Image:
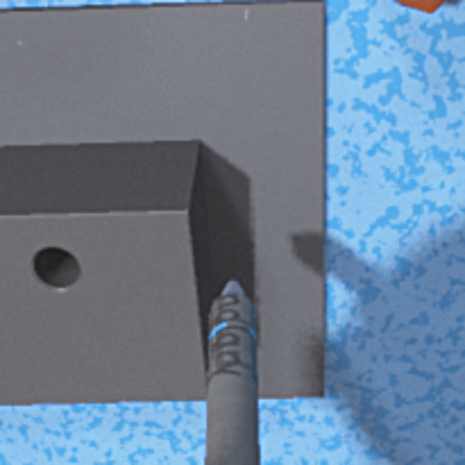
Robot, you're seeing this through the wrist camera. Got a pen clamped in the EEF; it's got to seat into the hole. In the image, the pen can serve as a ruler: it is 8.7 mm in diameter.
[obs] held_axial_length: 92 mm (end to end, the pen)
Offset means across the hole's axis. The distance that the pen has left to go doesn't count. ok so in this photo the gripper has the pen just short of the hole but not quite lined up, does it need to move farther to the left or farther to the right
farther to the left
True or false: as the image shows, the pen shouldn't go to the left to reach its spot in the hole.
False
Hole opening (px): (56, 269)
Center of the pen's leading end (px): (233, 278)
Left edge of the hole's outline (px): (33, 263)
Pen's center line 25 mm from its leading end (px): (233, 349)
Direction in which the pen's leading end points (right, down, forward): [-0.04, -0.67, 0.74]
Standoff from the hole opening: 2 mm
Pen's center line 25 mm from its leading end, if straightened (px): (227, 349)
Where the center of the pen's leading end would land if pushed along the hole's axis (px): (233, 273)
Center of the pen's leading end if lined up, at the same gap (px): (54, 275)
